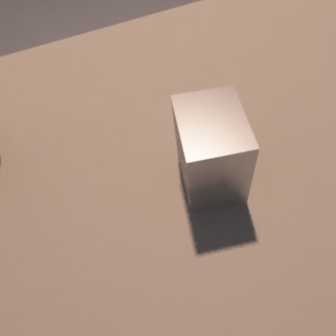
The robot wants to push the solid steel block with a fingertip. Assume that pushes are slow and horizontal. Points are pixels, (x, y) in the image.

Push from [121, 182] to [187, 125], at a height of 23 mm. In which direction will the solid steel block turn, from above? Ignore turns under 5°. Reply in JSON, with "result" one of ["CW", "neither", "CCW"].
{"result": "CW"}
